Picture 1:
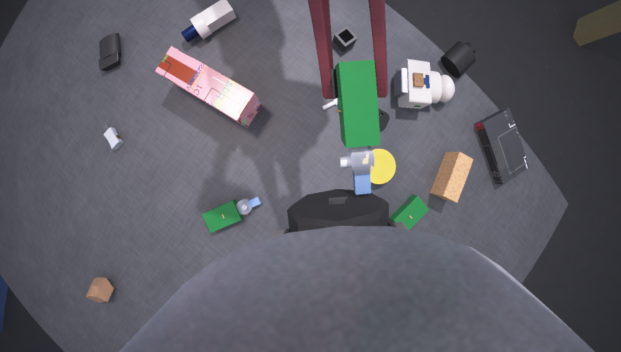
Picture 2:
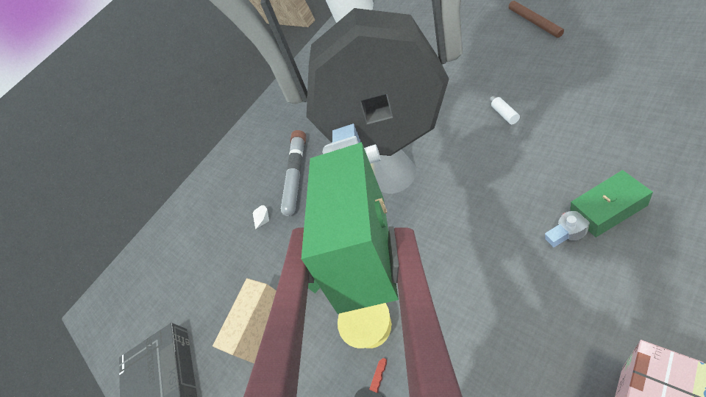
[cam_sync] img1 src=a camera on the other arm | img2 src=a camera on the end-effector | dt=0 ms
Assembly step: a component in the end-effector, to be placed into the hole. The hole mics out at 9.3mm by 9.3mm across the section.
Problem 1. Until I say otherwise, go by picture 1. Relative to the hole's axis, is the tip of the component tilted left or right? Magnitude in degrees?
0°
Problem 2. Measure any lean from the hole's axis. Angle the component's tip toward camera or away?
toward
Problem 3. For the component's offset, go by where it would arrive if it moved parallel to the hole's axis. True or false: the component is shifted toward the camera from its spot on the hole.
False
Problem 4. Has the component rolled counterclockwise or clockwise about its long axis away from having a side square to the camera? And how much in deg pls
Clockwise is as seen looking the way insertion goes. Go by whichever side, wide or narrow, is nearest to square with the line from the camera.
Hard to tell from this view: probably between 2° counterclockwise and 33° counterclockwise. A closer look or another angle would help.
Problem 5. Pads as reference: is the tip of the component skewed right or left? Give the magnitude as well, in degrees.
2° right
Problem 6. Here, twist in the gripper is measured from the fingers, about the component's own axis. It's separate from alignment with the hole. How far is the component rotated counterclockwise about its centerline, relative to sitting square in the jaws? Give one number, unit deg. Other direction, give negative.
19
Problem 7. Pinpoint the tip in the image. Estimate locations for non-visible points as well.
[362, 191]
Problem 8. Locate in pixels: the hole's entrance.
[338, 200]
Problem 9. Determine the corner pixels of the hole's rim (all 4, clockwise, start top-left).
[329, 198], [346, 197], [347, 203], [329, 204]
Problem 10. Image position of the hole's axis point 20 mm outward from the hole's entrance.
[336, 163]
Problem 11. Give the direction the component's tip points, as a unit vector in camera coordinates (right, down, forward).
[0.10, 0.95, 0.28]
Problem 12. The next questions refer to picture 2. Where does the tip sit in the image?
[346, 135]
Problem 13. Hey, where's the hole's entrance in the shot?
[376, 109]
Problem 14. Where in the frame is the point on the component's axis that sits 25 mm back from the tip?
[348, 175]
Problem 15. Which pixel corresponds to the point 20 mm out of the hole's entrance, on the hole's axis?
[381, 139]
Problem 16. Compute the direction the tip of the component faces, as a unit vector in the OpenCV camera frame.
[-0.03, -0.64, 0.76]
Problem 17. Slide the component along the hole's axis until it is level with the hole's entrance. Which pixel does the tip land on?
[346, 132]
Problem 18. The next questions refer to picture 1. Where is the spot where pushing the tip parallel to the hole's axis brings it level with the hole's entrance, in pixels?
[362, 195]
